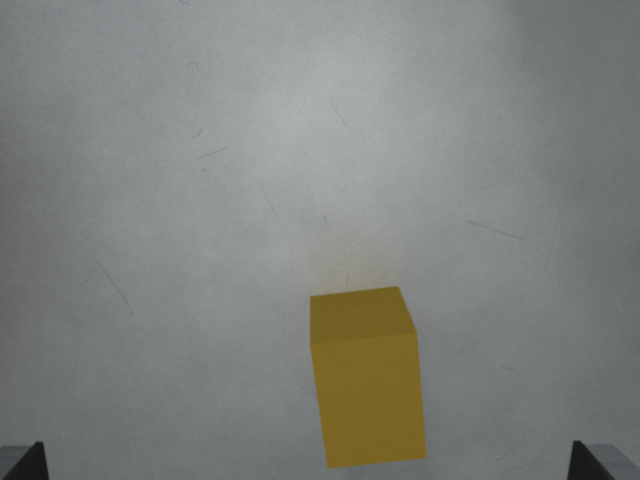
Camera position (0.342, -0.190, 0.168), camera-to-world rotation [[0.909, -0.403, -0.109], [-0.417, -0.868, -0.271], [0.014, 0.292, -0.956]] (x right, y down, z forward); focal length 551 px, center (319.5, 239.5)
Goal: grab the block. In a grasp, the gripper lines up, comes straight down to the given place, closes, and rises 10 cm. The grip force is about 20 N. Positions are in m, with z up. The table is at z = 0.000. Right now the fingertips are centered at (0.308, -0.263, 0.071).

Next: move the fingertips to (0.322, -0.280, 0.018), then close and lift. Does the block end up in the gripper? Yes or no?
Yes
